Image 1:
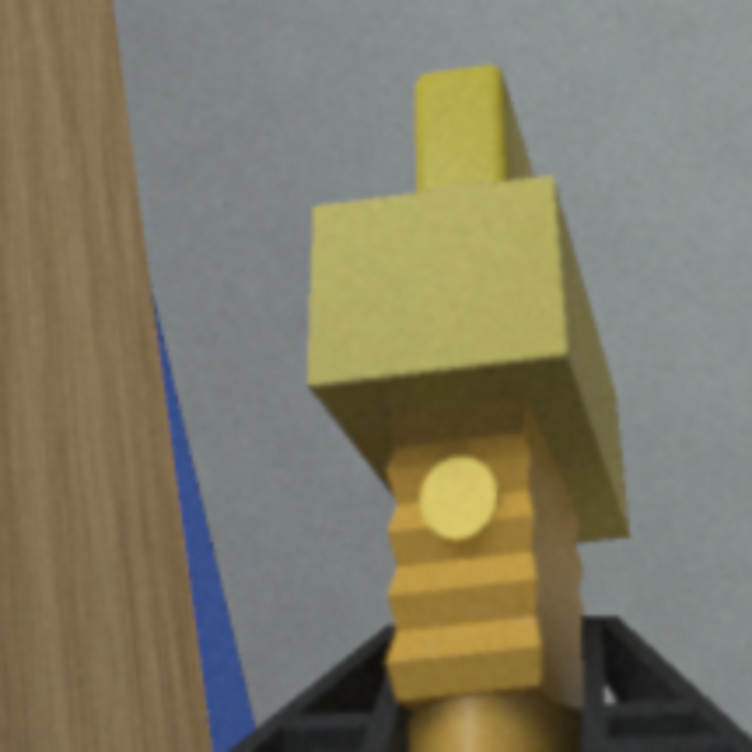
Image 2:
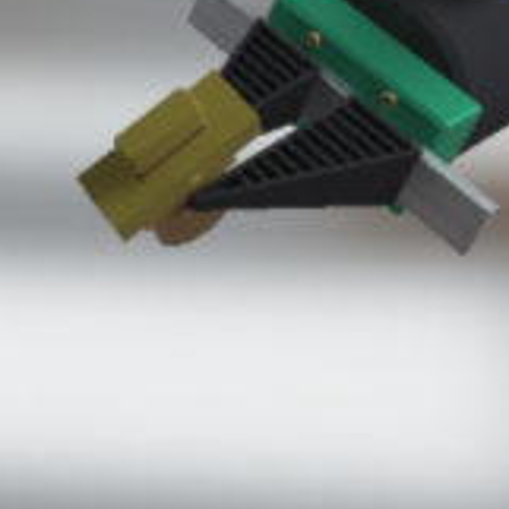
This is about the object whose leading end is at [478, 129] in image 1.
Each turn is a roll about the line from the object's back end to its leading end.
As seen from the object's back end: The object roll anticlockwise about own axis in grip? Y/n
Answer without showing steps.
Yes
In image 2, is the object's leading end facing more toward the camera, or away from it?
Toward
